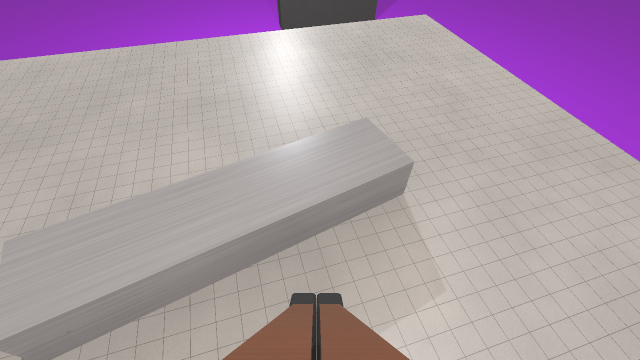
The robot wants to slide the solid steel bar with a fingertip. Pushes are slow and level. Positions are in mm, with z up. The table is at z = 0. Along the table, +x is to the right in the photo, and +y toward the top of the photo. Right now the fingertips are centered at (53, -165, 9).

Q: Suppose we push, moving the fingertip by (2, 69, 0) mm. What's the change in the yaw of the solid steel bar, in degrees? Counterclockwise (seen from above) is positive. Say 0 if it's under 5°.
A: 21

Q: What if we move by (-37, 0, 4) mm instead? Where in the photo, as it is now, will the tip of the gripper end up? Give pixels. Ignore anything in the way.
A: (219, 303)

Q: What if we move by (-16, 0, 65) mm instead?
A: (247, 207)
